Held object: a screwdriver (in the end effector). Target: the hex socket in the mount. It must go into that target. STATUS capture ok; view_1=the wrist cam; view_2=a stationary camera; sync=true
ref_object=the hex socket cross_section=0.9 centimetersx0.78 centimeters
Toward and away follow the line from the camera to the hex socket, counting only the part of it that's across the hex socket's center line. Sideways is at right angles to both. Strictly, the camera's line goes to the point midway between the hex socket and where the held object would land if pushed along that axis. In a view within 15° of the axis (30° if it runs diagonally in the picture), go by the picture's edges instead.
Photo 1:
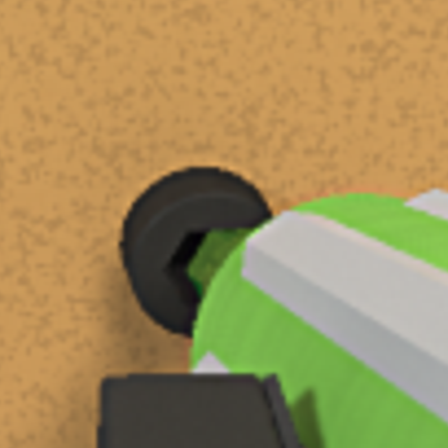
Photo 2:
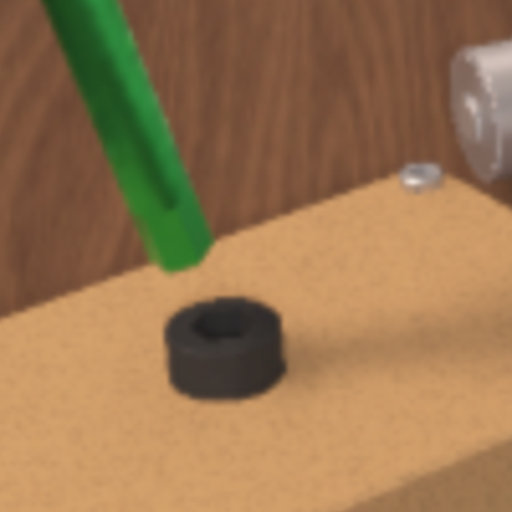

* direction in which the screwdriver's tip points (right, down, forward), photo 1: [0.01, -0.15, 0.99]
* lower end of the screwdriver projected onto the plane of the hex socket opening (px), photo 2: (192, 336)
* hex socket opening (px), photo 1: (210, 268)
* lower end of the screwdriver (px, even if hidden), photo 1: (233, 270)
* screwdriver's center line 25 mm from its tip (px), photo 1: (285, 307)

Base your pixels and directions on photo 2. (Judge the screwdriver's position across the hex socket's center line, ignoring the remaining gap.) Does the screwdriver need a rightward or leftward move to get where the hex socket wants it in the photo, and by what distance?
Rightward, 4.0 mm
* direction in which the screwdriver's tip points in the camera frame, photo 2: [0.25, 0.74, 0.63]
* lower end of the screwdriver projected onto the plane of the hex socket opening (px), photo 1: (210, 222)
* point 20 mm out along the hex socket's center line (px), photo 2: (209, 184)
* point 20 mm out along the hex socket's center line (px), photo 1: (250, 356)

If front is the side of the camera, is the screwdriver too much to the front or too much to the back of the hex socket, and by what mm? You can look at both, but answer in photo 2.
Too much to the front, 2.4 mm.

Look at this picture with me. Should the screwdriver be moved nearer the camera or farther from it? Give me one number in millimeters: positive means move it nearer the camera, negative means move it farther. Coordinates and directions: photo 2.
-2.4 mm

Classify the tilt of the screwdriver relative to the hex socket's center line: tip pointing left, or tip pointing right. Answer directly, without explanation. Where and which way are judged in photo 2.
right

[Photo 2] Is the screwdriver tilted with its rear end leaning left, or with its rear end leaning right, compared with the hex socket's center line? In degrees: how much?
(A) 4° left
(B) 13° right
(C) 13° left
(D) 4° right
C
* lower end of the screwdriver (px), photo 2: (183, 255)

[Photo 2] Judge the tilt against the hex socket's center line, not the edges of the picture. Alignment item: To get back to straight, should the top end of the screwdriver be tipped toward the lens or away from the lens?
The top end should be tipped 9° away from the lens.

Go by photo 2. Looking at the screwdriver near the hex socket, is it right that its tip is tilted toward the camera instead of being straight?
No
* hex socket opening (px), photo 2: (222, 324)

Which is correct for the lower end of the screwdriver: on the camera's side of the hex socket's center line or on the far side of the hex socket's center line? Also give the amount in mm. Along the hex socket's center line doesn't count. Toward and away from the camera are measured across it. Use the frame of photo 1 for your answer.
4.3 mm to the camera's side
